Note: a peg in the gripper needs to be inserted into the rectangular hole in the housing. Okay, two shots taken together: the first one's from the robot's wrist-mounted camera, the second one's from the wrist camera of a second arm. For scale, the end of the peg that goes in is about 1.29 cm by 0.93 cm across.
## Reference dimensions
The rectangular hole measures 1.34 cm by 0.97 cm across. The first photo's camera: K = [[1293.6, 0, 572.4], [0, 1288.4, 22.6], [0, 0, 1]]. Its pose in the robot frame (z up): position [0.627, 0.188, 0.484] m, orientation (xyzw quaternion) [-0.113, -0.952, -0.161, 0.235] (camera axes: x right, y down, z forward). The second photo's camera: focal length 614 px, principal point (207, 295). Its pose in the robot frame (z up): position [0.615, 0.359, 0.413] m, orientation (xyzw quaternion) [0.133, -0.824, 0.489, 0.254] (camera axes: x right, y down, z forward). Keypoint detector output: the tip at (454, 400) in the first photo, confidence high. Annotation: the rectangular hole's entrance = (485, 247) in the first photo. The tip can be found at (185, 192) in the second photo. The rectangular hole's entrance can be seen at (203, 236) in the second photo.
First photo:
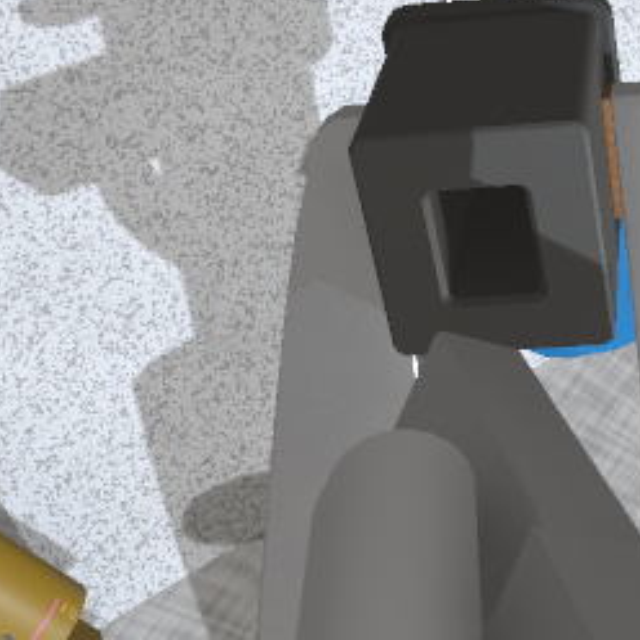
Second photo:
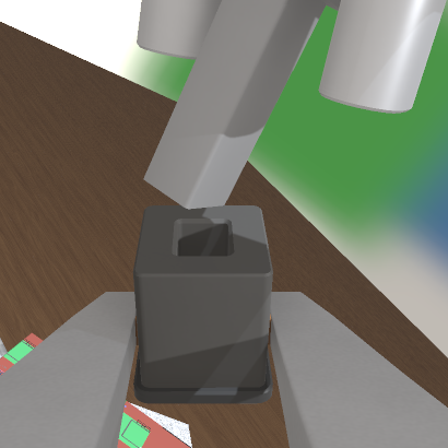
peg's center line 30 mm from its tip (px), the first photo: (566, 611)
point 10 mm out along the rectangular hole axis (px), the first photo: (473, 310)
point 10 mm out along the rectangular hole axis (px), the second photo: (202, 185)
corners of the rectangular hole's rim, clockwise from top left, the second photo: (177, 220), (228, 220), (230, 254), (175, 254)
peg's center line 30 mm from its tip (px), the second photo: (273, 7)
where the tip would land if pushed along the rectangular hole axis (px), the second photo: (186, 259)
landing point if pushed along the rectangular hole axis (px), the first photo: (471, 316)

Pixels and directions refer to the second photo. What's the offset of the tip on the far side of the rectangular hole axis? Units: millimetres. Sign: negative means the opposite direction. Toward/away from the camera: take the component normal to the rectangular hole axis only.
-8.5

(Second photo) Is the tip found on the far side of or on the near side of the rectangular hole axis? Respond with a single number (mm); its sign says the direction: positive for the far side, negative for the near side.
-8.5

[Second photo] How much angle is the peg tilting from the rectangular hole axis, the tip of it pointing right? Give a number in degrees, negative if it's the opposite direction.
-25

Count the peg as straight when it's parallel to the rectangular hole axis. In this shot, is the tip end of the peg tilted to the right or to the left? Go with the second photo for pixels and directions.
It's tilted to the left.

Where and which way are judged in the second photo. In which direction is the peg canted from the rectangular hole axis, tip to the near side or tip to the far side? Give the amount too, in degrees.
near side, 6°

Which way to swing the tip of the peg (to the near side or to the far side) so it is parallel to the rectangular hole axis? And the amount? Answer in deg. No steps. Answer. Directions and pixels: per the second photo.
far side, 6°

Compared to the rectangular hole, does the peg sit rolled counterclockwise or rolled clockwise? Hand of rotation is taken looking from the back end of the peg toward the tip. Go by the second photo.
clockwise

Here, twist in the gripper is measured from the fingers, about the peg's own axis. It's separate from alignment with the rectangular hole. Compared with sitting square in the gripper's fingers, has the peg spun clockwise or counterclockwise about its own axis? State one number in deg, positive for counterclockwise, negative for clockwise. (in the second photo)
2

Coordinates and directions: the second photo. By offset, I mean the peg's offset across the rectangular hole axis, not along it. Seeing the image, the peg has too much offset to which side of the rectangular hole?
The left

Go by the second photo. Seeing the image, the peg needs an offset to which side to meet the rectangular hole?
The right
